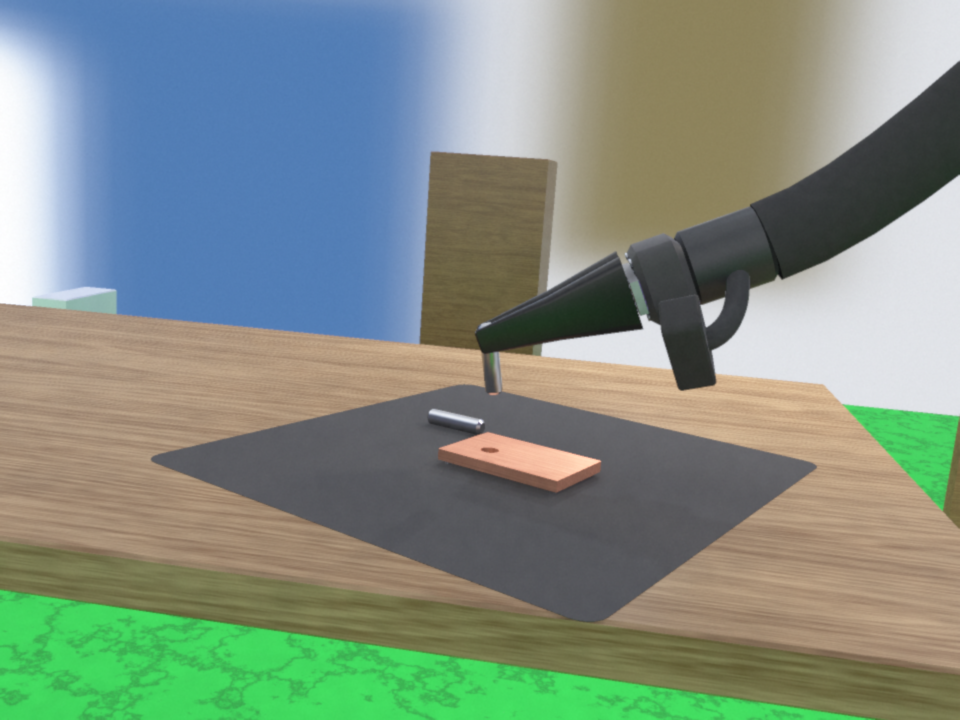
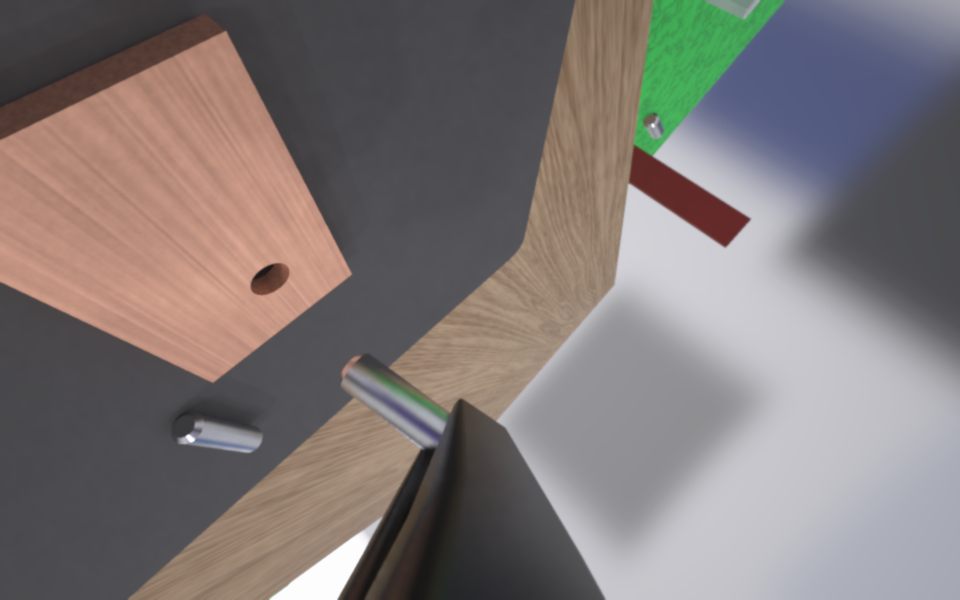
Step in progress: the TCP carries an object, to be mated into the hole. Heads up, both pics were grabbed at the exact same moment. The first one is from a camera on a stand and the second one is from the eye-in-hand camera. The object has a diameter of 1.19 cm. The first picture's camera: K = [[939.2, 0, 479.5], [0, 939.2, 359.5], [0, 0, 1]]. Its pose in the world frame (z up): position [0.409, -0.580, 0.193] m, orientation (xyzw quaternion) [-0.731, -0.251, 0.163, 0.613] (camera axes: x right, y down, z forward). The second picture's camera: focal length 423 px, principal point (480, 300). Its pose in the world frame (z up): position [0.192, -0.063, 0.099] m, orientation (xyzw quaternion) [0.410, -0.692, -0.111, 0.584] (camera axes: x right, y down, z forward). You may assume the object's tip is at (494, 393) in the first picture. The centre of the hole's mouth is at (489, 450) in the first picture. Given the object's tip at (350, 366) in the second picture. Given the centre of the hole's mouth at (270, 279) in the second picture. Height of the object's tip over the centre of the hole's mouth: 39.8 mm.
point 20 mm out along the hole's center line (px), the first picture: (492, 421)
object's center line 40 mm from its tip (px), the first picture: (488, 335)
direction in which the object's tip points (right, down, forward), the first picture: [0.10, 0.95, 0.28]
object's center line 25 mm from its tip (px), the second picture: (421, 419)
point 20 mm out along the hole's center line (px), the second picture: (309, 321)
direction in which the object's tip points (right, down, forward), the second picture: [-0.82, -0.55, 0.15]
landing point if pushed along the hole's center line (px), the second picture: (269, 279)
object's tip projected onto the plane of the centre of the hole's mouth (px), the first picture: (490, 450)

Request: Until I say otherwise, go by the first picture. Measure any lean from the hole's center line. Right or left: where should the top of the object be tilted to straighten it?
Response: right

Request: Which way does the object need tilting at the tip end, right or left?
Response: Left

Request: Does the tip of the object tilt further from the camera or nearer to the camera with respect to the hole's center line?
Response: further

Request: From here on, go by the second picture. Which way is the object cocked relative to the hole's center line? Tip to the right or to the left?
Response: left

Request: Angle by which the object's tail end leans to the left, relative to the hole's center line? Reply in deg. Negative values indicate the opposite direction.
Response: -9.7
